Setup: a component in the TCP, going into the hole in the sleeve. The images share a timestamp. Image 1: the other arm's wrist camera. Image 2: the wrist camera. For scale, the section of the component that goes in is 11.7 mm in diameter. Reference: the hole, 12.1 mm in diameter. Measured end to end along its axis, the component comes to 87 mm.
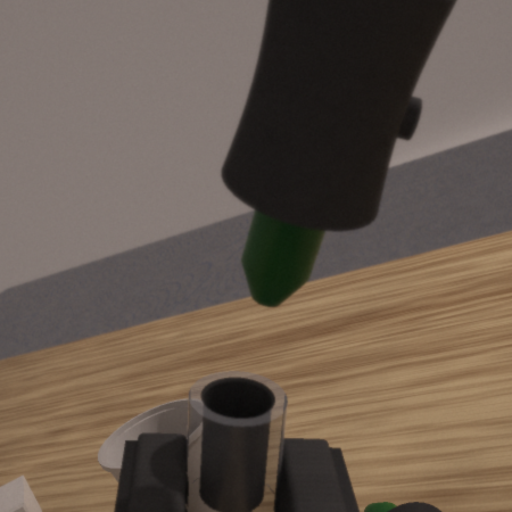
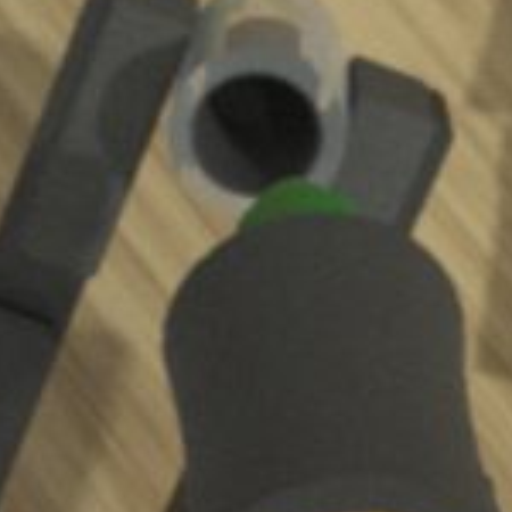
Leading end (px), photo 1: (266, 297)
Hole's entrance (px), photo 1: (238, 397)
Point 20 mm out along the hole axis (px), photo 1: (245, 294)
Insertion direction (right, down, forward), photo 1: [-0.04, 0.92, 0.39]
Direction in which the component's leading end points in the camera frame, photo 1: [-0.21, 0.83, 0.52]
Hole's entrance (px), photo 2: (256, 135)
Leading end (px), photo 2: (294, 203)
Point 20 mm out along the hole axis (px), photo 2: (248, 207)
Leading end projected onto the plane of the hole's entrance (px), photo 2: (297, 135)
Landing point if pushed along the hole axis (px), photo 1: (258, 393)
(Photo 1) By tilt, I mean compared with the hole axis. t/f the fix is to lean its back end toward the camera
false
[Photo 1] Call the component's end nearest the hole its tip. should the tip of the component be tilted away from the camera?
no
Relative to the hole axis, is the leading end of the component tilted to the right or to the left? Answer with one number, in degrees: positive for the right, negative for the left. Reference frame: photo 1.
-10
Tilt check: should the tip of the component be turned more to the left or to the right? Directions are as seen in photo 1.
right
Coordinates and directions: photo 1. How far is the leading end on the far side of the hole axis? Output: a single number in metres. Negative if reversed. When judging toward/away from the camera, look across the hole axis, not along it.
0.0019
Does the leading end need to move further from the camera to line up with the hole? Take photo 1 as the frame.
No
